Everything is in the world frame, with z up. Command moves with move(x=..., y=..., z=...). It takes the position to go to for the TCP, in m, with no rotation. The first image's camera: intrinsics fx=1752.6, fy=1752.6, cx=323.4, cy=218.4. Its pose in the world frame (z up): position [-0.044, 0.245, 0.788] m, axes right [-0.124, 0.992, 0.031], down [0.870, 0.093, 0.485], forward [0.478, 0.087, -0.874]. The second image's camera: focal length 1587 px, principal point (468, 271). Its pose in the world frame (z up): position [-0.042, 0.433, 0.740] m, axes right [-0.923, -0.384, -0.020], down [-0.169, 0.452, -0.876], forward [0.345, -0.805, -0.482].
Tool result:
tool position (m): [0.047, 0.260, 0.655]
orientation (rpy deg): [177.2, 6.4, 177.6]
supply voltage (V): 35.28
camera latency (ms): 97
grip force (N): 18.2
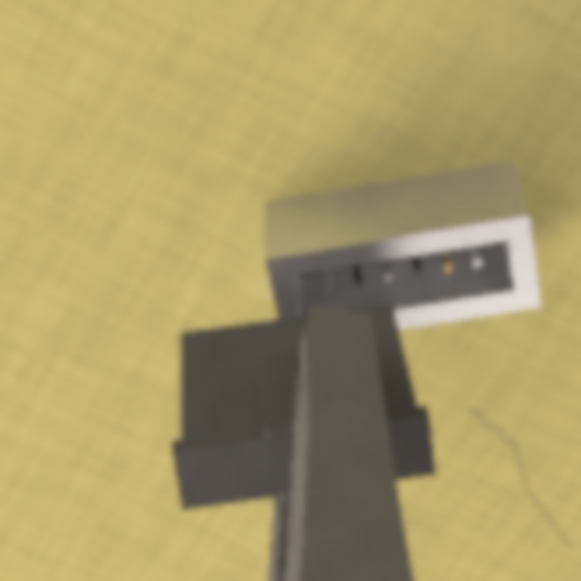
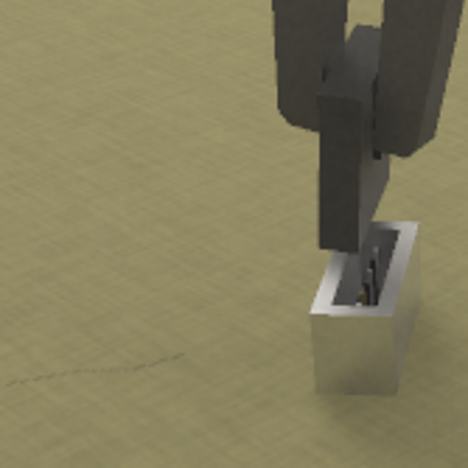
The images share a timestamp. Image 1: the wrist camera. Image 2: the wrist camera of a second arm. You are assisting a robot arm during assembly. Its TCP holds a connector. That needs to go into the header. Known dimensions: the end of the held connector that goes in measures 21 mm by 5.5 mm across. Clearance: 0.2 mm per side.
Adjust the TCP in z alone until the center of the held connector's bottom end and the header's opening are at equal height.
move(x=0.047, y=0.260, z=0.653)
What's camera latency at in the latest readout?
97 ms
